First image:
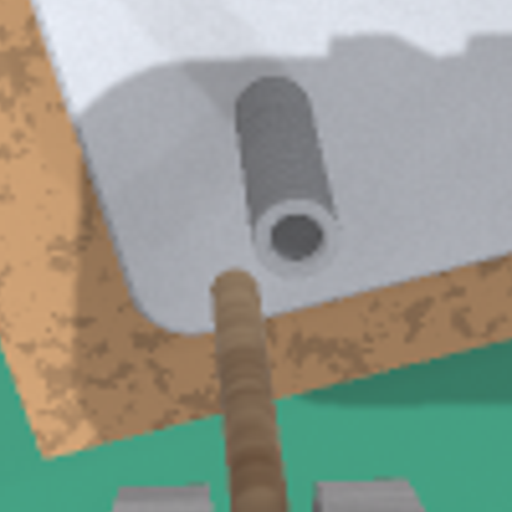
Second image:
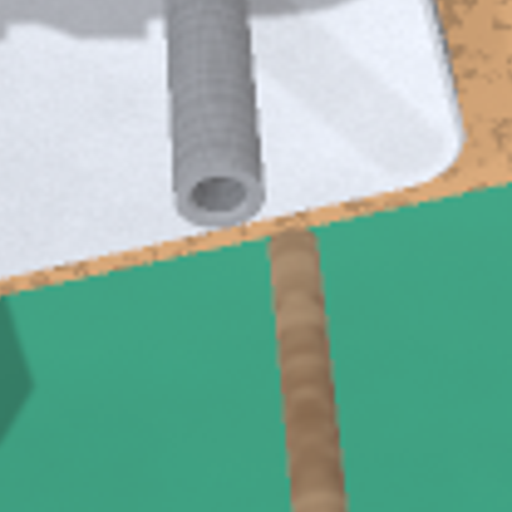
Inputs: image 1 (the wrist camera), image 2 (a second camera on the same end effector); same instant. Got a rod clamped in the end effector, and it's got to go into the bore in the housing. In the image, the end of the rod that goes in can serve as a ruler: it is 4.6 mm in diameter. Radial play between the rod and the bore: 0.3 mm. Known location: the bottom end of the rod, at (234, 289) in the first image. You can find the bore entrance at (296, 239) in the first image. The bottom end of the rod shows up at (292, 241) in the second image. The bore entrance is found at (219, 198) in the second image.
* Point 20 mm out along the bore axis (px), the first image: (314, 339)
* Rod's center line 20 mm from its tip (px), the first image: (247, 396)
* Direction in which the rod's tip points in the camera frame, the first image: [-0.02, -0.40, 0.91]
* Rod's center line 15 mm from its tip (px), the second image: (305, 369)
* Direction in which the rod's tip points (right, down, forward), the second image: [-0.06, -0.76, 0.64]
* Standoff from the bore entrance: 7 mm
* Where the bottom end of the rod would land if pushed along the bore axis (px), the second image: (287, 185)
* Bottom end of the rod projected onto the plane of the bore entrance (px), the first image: (230, 255)
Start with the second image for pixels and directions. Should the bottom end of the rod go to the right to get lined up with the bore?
No
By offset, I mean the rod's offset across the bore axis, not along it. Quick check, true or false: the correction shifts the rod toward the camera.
False
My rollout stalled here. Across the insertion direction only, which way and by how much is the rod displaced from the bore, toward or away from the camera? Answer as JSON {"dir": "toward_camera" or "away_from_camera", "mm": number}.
{"dir": "toward_camera", "mm": 1}
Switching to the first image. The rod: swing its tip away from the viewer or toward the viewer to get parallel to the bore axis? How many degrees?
0.0°
